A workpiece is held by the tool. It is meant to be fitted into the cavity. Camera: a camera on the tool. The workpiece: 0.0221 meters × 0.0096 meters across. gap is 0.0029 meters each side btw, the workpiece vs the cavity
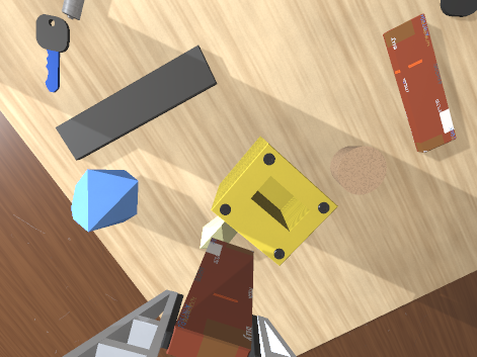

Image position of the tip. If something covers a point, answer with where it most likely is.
(229, 252)
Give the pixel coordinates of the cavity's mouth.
(280, 204)
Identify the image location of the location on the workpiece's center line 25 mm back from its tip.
(225, 272)
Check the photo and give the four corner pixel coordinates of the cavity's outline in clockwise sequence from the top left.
(270, 175), (310, 210), (289, 231), (250, 198)
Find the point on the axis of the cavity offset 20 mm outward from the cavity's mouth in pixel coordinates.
(285, 214)
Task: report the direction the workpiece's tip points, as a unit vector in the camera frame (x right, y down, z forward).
[0.06, -0.30, 0.95]
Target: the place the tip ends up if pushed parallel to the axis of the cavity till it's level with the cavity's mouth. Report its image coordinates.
(230, 242)
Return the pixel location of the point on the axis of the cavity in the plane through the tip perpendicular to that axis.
(284, 212)
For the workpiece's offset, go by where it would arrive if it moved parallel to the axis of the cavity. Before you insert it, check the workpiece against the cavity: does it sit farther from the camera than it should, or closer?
Farther
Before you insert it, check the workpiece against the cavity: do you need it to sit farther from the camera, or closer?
Closer
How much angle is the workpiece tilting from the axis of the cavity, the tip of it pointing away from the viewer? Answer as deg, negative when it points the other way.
+2
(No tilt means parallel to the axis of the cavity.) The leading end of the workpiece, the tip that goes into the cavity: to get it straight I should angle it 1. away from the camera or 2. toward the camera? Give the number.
2
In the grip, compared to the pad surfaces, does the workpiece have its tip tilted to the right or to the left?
Right
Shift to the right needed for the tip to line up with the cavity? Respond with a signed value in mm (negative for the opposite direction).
+29
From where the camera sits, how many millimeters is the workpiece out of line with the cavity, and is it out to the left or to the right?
29 mm, to the left
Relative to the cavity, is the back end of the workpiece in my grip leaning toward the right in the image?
No
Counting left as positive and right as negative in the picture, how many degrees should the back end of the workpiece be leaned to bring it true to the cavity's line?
-2°
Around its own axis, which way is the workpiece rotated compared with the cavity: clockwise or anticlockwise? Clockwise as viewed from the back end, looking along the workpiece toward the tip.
Anticlockwise
